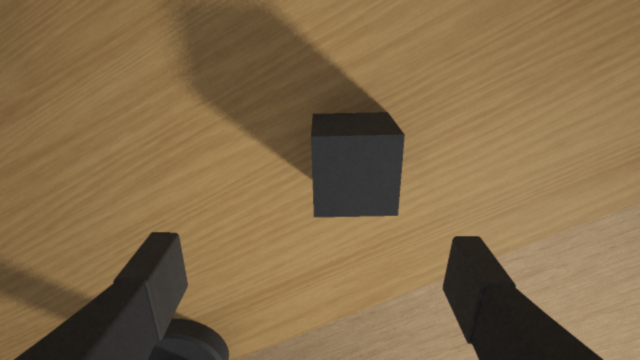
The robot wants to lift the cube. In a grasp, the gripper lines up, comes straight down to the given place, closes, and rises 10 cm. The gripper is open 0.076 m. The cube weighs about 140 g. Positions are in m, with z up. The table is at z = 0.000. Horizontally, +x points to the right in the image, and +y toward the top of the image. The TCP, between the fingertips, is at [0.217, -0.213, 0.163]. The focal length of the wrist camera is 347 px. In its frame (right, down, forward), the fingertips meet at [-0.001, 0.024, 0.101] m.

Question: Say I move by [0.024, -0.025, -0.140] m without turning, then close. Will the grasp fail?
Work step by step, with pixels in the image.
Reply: Open fingertips: [297, 161] and [408, 163]
Their height above the table: 0.023 m
Way in: clear.
The fingers overlap it by 0.031 m from their tips.
Width at the pads: 0.053 m
Once gripped, the pads press on it head-on.
Weight: about 140 g
Center of mass: [352, 161], 0.002 m horizontally from the middle of where it's gripped
The pads can hold that.
Answer: No
